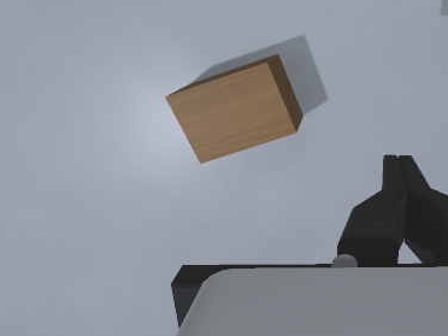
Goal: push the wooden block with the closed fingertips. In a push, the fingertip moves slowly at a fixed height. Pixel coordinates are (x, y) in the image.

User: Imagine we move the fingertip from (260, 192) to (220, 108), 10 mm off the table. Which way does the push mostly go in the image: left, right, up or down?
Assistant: up

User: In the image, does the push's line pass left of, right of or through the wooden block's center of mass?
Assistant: Left of it

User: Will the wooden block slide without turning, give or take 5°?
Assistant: No.
